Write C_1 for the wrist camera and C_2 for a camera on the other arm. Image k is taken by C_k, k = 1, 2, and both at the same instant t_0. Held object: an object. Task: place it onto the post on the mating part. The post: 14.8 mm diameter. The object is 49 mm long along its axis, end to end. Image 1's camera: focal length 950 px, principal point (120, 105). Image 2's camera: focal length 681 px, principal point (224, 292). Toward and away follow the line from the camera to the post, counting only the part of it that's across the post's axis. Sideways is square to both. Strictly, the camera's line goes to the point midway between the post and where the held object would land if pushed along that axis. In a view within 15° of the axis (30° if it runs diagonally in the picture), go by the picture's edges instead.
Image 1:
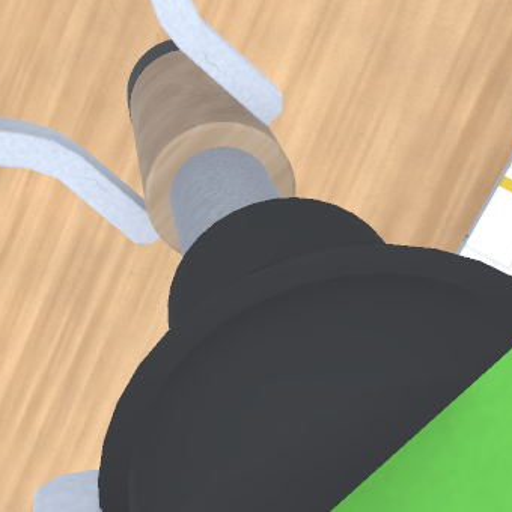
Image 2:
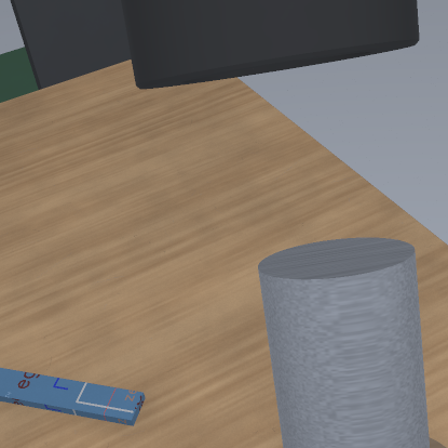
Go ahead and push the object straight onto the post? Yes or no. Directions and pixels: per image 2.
No. Shift the object 3.3 mm right and 3.5 mm to the far side. Then push it straight on.
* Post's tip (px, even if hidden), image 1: (248, 269)
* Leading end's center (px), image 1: (284, 305)
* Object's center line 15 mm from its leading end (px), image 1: (320, 391)
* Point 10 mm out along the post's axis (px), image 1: (263, 310)
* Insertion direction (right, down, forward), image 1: [-0.04, -0.29, 0.96]
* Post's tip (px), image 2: (334, 256)
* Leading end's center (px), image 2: (274, 68)
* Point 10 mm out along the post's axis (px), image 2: (323, 150)
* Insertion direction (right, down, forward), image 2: [0.15, 0.95, 0.27]
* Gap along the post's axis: 17.7 mm
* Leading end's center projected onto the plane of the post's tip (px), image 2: (299, 270)
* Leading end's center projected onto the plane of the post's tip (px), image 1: (253, 232)
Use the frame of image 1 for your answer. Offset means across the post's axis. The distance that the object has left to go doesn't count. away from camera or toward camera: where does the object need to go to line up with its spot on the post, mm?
away from camera, 4.3 mm
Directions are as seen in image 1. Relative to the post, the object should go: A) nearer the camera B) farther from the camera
B
